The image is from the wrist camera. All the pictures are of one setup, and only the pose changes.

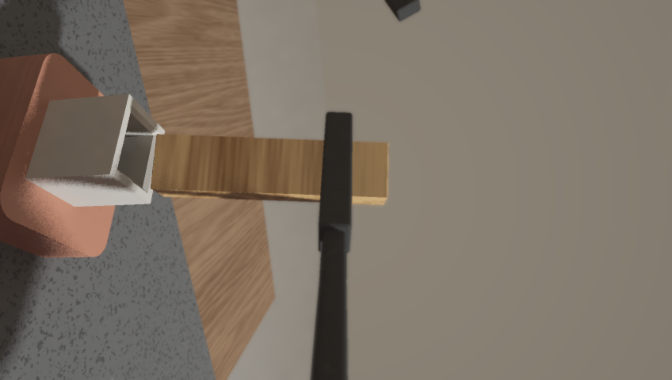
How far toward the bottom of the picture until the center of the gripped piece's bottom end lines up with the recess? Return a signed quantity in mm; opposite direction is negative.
-4.9

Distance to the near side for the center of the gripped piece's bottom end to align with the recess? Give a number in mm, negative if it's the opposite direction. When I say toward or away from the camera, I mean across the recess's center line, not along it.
-2.7

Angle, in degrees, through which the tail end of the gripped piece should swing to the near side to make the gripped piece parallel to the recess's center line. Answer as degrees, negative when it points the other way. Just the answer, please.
10
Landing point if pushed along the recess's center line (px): [136, 167]

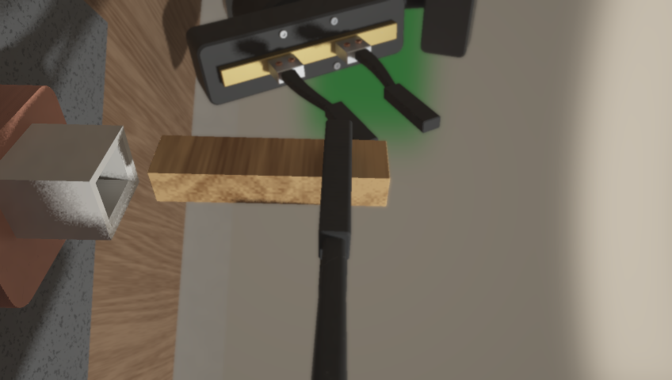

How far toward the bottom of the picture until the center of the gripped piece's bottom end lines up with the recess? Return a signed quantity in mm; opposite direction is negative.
4.2

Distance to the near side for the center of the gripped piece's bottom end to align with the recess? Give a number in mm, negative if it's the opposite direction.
1.9

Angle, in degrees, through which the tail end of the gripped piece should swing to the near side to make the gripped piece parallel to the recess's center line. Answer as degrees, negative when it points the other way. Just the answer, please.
0
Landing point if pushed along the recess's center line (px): [120, 166]

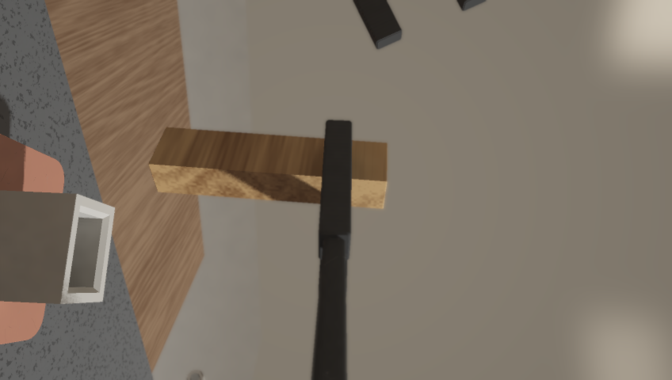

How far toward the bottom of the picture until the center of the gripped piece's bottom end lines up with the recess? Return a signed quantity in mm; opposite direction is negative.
25.7

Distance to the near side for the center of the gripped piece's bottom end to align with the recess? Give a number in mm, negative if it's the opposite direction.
18.2

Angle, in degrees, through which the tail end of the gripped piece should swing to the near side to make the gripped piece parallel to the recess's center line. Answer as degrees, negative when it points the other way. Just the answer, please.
-2
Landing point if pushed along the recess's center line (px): [127, 157]

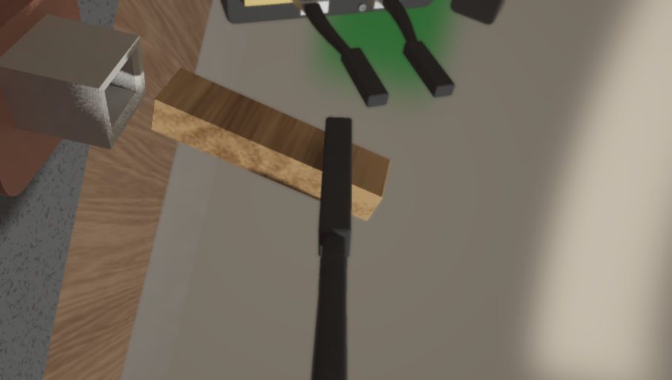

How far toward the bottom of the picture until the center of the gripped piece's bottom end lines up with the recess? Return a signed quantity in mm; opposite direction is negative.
0.9

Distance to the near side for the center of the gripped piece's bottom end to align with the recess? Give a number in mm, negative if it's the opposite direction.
-1.9

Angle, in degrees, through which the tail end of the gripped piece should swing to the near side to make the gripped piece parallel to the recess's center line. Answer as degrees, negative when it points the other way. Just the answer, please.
2
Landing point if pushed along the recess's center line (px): [123, 88]

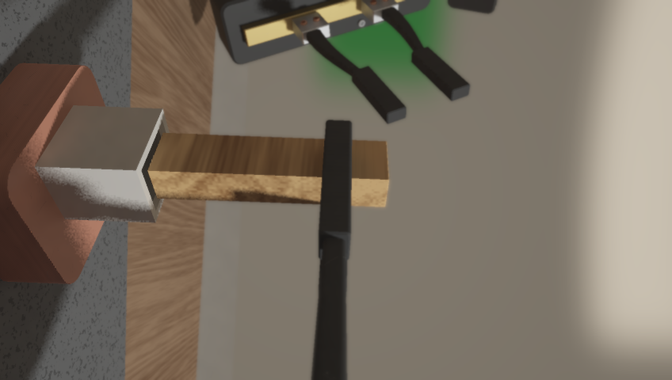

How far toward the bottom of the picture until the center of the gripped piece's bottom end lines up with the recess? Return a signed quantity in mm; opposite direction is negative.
0.0

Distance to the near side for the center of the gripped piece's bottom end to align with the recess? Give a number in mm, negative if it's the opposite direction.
0.0

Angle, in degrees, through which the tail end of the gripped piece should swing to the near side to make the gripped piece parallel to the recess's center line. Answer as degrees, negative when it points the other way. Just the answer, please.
0
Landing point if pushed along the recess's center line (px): [159, 165]

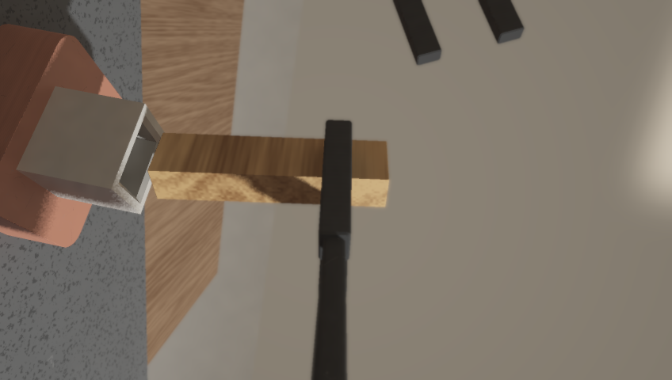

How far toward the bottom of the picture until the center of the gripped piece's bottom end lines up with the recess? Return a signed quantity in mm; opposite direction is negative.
-0.3

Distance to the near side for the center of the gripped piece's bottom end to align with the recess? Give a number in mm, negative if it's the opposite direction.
2.2

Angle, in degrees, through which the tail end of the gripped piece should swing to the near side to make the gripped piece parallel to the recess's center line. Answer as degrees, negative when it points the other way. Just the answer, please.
3
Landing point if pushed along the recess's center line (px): [145, 162]

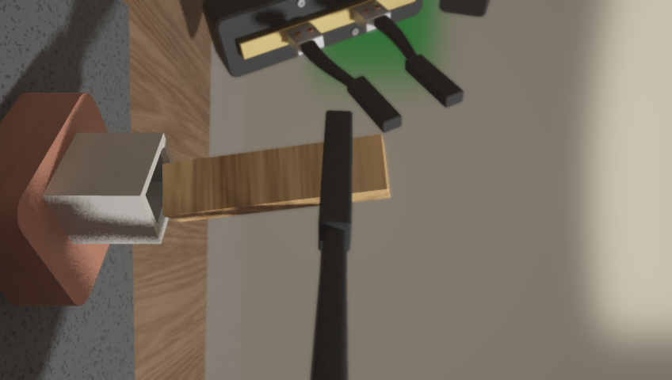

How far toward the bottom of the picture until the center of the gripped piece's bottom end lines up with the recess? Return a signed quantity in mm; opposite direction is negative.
-1.7

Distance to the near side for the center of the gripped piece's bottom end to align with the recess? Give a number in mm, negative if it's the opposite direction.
3.2

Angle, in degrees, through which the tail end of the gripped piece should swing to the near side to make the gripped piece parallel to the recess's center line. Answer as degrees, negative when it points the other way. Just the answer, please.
-8
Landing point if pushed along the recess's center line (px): [165, 193]

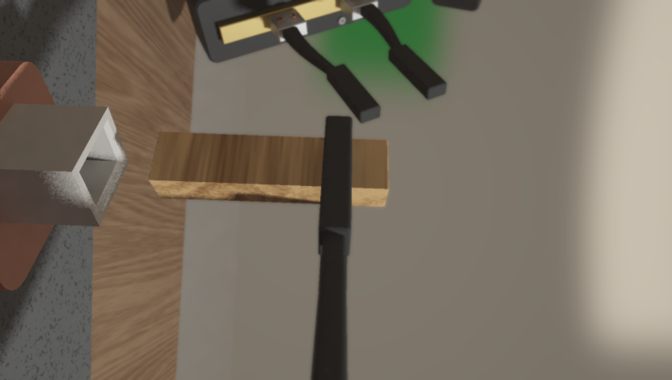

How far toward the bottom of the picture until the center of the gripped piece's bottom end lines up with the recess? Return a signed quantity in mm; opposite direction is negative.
0.9

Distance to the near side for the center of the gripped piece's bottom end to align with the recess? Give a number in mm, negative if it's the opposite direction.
6.7

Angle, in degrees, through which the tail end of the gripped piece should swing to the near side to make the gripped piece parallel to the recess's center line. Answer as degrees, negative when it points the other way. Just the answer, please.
0
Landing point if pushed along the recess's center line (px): [114, 163]
